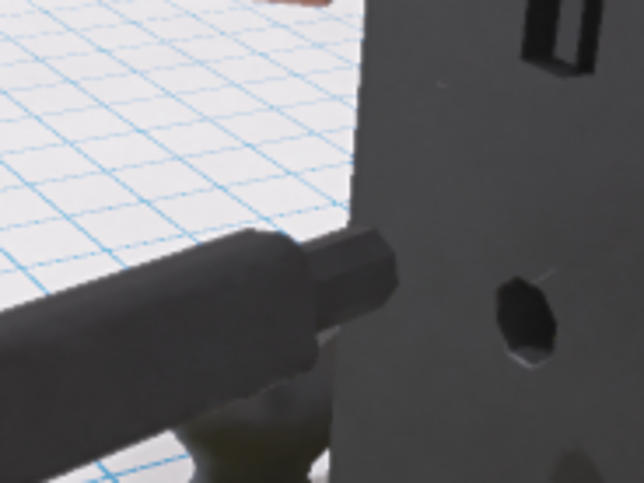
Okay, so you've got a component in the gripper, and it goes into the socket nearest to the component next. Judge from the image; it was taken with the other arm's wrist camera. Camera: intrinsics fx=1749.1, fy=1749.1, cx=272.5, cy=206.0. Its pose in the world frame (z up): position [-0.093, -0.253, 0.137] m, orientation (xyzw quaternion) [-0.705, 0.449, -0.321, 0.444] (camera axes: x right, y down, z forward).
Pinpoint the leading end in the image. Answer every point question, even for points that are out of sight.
(368, 265)

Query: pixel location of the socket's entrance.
(524, 322)

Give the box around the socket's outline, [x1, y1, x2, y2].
[495, 280, 554, 364]

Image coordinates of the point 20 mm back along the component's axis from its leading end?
(172, 339)

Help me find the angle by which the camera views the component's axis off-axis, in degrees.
47

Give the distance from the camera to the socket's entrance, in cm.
14.0 cm

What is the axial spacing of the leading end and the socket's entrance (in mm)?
11.1

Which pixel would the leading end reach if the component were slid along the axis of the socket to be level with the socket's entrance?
(476, 236)

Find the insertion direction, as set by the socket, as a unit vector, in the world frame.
[0.85, -0.53, 0.00]

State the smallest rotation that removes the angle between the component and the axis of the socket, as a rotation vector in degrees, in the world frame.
[0, 0, -9]

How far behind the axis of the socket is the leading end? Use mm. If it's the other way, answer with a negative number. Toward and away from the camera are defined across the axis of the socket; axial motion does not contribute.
+2.7

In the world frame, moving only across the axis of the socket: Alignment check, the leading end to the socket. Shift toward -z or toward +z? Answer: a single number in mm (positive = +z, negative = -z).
-4.9

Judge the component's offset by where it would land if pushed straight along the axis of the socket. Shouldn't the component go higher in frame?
No

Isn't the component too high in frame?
Yes

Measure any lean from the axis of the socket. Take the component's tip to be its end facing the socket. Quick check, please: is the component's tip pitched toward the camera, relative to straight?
No

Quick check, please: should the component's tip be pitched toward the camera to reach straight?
Yes
